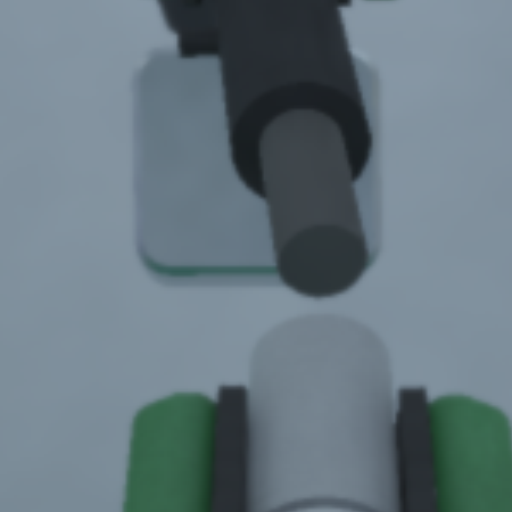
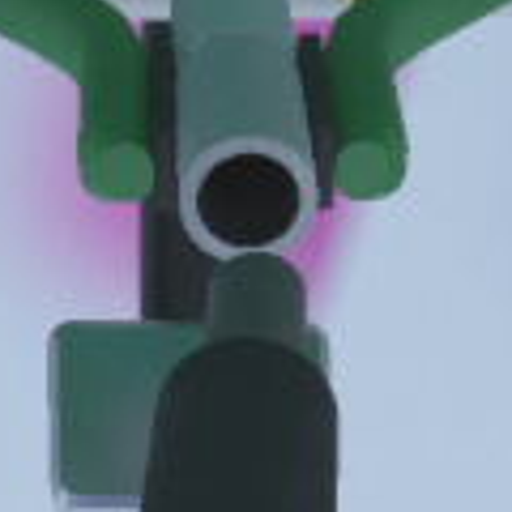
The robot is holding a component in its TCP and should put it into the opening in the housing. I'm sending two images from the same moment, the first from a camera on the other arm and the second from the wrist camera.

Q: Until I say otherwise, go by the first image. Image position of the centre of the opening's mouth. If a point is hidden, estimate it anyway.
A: (320, 368)
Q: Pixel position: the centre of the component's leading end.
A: (322, 262)
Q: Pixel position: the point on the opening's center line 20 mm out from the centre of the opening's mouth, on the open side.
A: (317, 210)
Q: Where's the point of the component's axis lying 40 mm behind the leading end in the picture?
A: (278, 25)
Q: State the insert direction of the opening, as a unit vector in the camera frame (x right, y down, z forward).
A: [0.02, 0.72, -0.70]
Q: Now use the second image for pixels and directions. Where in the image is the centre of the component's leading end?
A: (258, 294)
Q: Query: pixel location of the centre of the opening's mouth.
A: (248, 201)
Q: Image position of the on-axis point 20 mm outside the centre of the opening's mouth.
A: (261, 341)
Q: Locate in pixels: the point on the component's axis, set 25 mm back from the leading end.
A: (241, 482)
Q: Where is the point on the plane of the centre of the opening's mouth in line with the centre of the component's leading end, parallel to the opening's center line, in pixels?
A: (251, 226)
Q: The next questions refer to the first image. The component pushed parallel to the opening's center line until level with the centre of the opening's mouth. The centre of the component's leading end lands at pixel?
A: (324, 346)
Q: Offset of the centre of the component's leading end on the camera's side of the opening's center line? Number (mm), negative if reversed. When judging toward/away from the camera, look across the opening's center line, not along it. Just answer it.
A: +2.1
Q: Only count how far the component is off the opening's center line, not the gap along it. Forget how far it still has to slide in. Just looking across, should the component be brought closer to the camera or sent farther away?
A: farther away
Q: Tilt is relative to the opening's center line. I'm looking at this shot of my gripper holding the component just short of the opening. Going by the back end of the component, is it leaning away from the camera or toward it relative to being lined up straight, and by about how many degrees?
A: Away from the camera, 2°
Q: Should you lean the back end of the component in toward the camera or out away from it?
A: toward
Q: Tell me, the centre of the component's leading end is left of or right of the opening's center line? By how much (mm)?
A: right, 0.4 mm
